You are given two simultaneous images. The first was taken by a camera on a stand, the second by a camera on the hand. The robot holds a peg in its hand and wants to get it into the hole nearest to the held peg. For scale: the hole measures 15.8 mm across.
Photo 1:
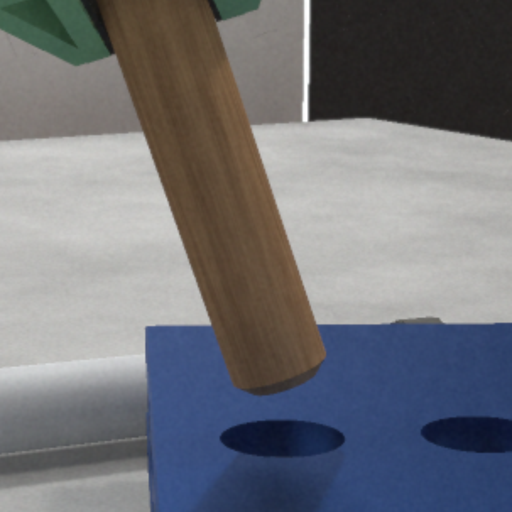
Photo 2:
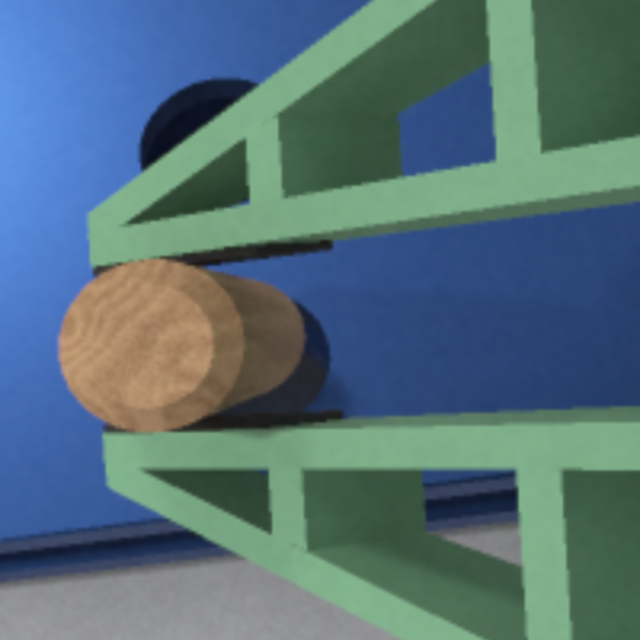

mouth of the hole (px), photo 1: [282, 438]
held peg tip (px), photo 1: [284, 381]
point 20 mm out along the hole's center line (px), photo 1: [284, 282]
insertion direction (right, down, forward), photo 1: [-0.04, 0.96, 0.29]
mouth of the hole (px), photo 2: [247, 360]
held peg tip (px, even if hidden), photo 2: [240, 338]
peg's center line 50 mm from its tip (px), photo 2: [184, 343]
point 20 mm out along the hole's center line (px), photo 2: [226, 298]
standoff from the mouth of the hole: 7.4 mm
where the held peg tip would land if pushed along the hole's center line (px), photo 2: [247, 360]
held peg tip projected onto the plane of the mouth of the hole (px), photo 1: [283, 438]

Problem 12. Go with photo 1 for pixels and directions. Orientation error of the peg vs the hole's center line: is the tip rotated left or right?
right

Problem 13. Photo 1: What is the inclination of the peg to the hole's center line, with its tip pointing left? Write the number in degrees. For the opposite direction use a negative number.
-19

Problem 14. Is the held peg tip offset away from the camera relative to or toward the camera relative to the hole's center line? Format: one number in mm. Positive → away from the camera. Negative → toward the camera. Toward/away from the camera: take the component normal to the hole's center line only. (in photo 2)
0.1

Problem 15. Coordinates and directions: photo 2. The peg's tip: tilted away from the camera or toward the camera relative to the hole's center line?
away

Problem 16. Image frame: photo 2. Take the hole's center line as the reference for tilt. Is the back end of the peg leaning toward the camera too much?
Yes
